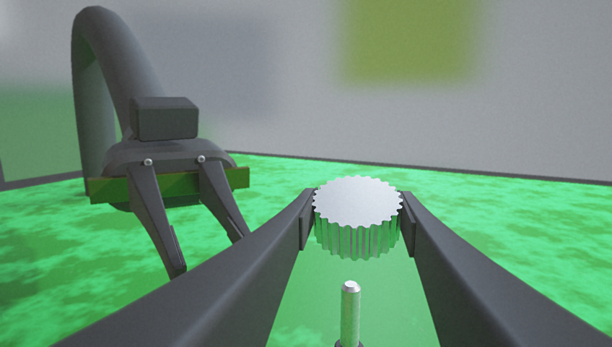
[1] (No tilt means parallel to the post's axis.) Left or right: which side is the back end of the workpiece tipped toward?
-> Left
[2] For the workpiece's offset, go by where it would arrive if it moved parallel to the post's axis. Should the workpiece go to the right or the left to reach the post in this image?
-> The left
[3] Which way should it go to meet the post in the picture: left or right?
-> Left
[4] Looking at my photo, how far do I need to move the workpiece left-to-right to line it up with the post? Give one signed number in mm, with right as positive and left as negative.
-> -1 mm
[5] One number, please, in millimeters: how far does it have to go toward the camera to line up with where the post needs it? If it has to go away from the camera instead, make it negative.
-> +13 mm
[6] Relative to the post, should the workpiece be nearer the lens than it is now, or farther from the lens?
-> Nearer
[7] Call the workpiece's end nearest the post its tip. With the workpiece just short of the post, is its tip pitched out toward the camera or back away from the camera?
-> Back away from the camera
